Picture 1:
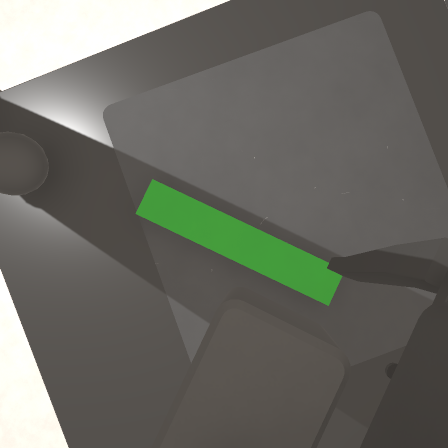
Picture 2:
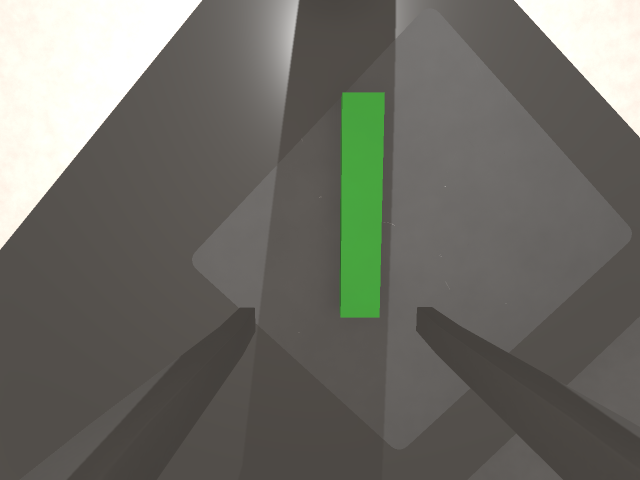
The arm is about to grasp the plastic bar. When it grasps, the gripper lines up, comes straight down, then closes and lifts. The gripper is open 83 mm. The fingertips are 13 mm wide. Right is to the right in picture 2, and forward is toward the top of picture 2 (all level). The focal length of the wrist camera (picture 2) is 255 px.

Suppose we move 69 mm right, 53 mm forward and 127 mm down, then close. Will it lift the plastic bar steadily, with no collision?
No.

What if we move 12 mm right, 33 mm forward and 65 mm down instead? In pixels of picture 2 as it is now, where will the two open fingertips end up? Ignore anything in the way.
(290, 242) and (400, 242)

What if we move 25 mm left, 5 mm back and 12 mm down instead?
(215, 319) and (363, 318)

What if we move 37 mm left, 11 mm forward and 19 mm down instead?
(199, 288) and (342, 288)

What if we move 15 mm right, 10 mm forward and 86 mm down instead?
(296, 266) and (394, 266)
